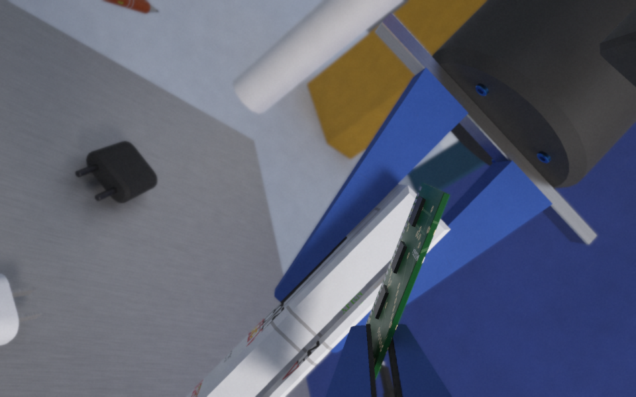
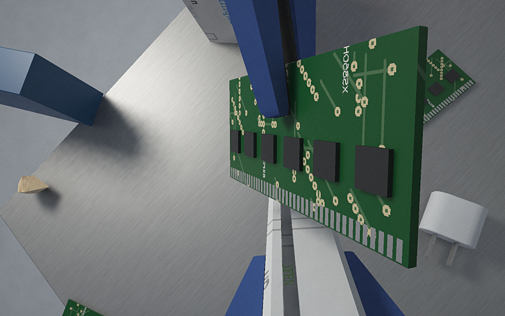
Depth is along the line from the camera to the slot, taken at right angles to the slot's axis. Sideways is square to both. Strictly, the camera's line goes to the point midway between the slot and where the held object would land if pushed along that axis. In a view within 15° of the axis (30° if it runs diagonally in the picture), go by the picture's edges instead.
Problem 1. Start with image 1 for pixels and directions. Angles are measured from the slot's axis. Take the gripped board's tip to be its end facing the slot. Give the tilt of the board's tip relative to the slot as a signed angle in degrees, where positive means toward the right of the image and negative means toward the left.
+9.2°
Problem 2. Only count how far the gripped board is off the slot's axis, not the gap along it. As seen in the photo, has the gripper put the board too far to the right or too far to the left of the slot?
It has put it too far to the right.
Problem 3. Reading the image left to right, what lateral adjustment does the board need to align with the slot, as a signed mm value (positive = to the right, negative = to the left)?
-15.5 mm
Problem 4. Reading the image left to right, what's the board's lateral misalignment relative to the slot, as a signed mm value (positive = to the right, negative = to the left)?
+15.5 mm
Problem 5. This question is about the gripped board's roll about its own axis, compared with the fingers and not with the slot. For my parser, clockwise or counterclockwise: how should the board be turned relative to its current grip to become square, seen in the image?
counterclockwise
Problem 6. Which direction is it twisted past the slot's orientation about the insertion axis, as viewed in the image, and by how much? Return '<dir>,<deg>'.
counterclockwise,25.1
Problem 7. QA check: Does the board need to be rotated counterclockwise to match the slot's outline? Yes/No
No
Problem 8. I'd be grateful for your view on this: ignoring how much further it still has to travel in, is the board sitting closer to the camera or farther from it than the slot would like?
closer
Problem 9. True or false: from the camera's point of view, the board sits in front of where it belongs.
True
